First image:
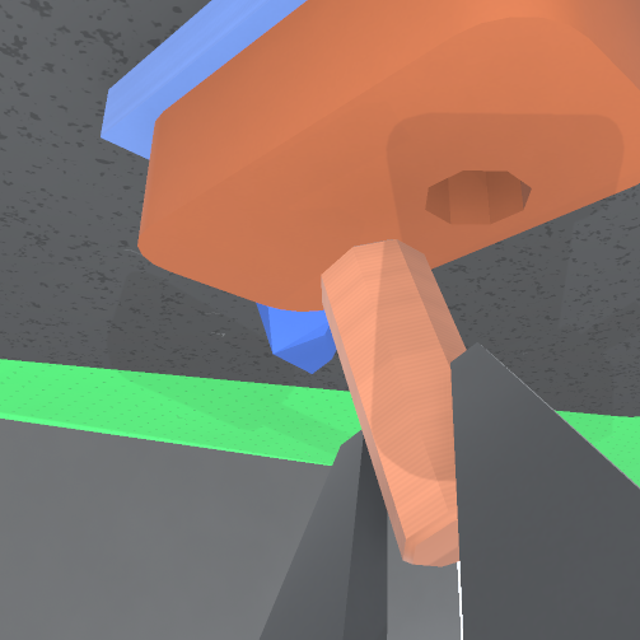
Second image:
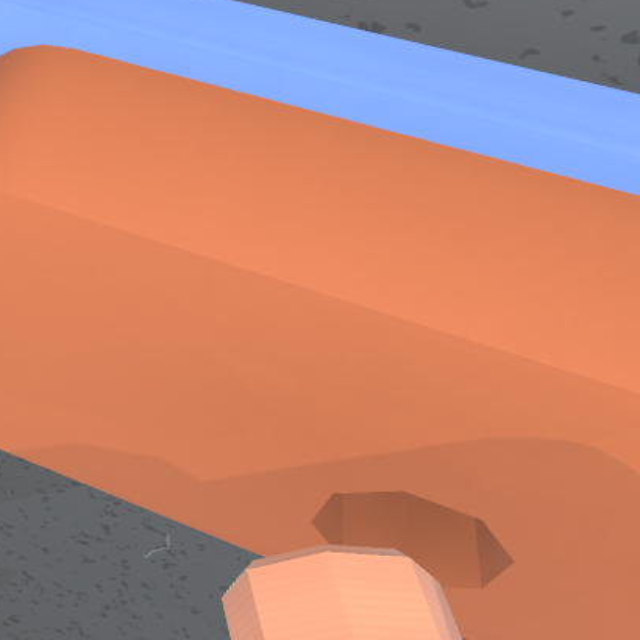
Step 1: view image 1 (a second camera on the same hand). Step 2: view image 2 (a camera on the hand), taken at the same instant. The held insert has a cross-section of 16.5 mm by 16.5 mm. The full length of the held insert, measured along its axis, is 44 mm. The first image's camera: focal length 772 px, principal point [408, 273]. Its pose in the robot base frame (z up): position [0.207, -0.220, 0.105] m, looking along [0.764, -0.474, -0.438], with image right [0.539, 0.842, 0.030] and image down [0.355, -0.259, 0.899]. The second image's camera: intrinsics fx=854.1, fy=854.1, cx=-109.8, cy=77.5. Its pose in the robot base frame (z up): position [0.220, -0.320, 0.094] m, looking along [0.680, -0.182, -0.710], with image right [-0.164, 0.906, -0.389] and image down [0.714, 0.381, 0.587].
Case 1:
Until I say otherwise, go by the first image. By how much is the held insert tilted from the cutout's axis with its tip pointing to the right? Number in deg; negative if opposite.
-17
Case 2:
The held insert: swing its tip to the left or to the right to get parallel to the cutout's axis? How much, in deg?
17° right
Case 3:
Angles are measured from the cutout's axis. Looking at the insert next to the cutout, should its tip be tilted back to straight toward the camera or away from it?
Its tip should be tilted back toward the camera.
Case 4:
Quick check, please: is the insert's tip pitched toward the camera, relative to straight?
No
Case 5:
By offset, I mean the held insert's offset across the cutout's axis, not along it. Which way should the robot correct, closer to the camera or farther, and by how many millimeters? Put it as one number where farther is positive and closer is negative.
+2.5 mm
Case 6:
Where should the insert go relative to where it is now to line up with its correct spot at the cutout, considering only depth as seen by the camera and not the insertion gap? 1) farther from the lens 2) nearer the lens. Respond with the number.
1
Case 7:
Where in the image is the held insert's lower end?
[371, 274]
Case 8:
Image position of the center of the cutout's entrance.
[477, 199]
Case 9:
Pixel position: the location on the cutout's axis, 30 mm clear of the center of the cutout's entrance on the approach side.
[491, 369]
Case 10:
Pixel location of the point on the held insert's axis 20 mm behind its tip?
[410, 378]
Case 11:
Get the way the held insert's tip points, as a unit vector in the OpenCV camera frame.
[-0.31, -0.74, 0.60]
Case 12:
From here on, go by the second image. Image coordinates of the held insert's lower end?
[323, 578]
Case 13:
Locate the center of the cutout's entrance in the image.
[407, 541]
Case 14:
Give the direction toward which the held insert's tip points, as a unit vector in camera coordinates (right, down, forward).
[0.04, -0.66, 0.75]
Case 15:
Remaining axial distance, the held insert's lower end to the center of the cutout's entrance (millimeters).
14.3 mm
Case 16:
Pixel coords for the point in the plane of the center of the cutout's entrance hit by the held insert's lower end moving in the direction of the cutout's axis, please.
[327, 435]
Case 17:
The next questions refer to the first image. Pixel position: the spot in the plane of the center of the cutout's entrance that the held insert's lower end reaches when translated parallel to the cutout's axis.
[370, 196]
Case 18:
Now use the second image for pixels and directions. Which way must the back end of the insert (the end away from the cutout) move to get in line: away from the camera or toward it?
Toward it
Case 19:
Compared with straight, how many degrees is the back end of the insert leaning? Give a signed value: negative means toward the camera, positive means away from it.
+8°
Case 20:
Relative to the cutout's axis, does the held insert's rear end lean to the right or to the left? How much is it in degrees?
19° right
